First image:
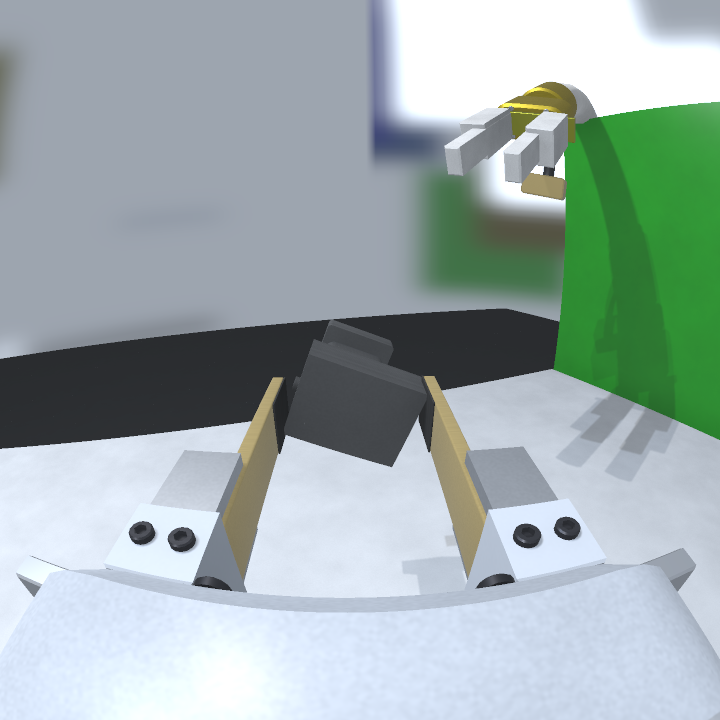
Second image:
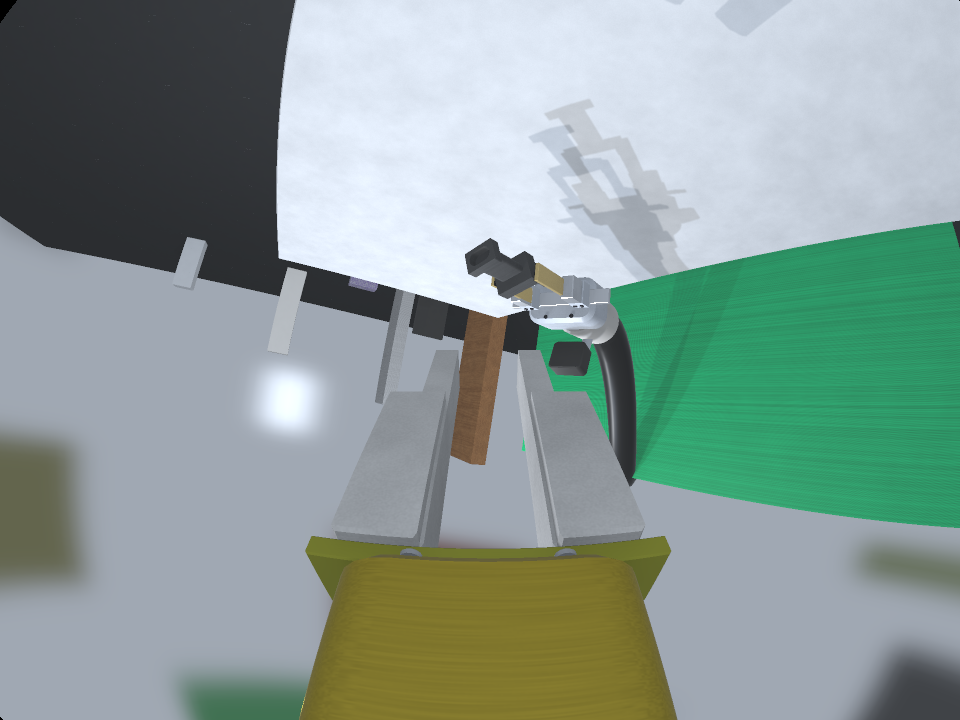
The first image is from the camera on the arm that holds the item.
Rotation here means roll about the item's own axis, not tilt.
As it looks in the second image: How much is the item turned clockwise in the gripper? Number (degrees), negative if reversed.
-21

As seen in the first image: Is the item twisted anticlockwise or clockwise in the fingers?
clockwise
